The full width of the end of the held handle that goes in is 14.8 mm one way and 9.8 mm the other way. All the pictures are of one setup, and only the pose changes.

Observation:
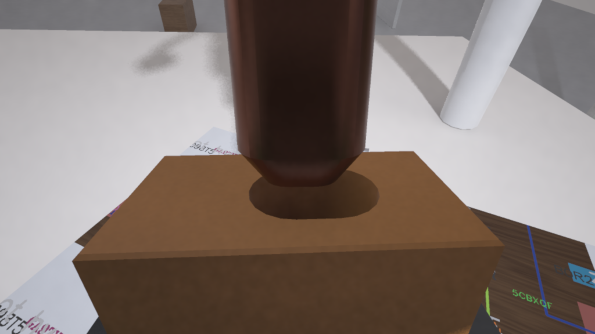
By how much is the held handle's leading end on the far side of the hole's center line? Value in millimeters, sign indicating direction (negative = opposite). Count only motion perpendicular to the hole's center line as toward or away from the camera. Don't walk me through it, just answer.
-4.3
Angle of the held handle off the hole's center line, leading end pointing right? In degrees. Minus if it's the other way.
0
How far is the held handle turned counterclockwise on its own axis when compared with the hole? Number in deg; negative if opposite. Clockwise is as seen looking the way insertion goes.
-2
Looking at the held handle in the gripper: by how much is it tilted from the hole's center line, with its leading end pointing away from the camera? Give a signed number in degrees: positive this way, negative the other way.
-5
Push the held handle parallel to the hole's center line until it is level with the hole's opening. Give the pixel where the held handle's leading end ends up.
(301, 207)

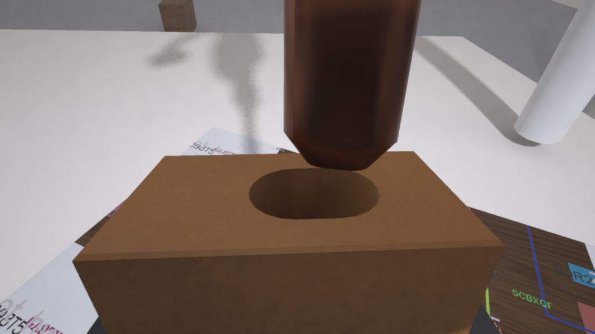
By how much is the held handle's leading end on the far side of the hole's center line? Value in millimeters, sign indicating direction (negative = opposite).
0.6
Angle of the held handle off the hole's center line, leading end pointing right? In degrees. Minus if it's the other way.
-1
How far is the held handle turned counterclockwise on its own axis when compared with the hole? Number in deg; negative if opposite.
-14
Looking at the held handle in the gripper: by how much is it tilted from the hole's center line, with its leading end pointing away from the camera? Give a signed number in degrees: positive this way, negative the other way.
-3
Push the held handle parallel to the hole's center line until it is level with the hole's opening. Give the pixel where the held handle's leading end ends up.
(335, 188)

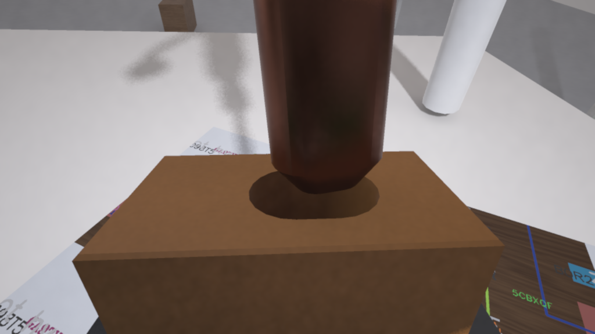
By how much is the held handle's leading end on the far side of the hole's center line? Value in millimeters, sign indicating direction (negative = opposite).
-0.2
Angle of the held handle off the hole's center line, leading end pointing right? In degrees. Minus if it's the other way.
3
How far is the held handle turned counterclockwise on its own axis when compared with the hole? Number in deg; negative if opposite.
9
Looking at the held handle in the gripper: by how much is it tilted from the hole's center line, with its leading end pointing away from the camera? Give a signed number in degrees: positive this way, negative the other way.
2
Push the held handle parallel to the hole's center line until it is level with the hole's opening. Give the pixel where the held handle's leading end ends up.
(326, 191)

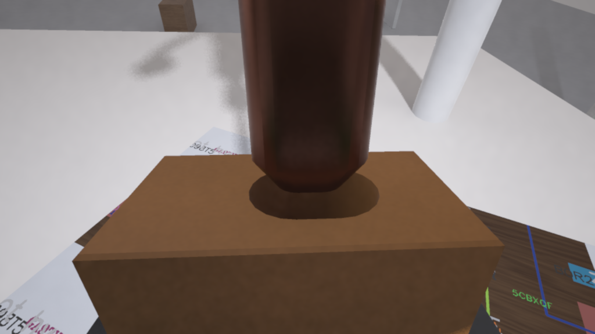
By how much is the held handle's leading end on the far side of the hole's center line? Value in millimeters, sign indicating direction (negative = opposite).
-1.5
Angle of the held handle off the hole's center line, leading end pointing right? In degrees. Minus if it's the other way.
0
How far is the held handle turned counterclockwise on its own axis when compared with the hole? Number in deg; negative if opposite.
0
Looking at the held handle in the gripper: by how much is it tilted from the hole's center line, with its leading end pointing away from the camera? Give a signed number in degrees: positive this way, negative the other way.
0
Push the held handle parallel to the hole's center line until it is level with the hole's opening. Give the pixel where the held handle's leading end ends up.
(308, 195)
